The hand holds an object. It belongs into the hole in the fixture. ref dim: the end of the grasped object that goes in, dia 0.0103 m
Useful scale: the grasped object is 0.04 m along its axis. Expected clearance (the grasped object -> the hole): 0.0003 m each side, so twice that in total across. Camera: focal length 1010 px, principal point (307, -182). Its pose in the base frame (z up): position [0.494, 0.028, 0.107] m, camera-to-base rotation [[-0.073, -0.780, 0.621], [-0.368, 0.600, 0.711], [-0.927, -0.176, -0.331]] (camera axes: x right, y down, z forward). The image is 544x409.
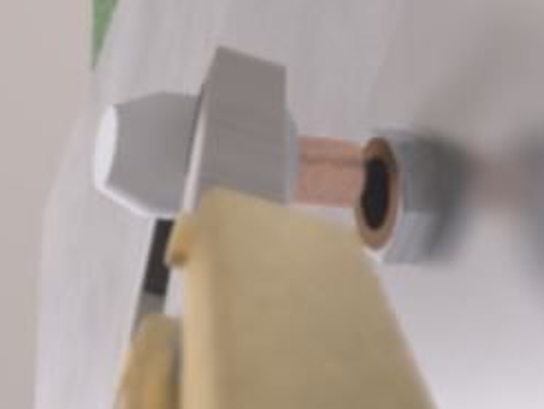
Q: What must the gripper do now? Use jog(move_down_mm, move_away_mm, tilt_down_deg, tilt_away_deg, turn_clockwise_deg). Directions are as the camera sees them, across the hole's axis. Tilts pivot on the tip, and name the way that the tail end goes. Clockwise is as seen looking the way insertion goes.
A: jog(2.3, -1.6, 2, 3, 0)
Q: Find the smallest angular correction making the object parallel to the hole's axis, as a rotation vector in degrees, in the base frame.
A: [-3, -1, 0]
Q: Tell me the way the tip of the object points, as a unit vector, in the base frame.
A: [-0.02, 0.06, -1.00]
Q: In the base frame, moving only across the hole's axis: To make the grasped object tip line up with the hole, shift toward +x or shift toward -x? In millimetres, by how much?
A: -x, 3 mm
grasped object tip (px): (357, 175)
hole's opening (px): (375, 192)
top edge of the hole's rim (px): (376, 155)
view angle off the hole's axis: 64.6 deg
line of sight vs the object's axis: 62.8 deg
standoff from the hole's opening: 2 mm
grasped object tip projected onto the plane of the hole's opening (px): (371, 176)
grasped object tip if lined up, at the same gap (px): (361, 191)
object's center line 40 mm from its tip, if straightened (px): (101, 158)
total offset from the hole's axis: 3 mm
